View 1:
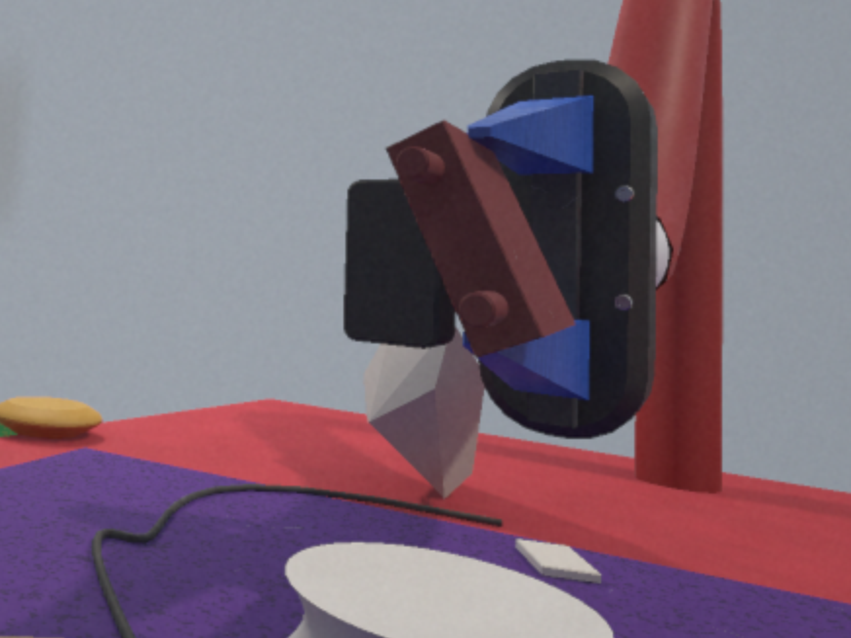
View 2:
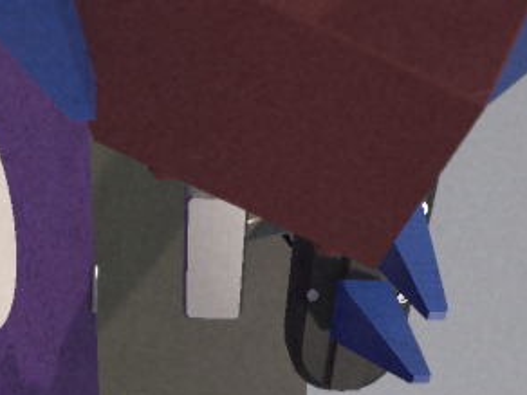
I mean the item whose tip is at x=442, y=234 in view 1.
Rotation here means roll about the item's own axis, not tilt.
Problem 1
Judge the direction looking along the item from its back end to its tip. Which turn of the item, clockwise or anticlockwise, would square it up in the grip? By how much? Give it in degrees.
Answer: anticlockwise, 24 deg

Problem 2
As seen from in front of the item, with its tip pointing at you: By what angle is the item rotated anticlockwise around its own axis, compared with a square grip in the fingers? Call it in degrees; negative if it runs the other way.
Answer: 24

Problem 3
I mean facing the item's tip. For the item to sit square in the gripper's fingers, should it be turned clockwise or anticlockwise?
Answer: clockwise
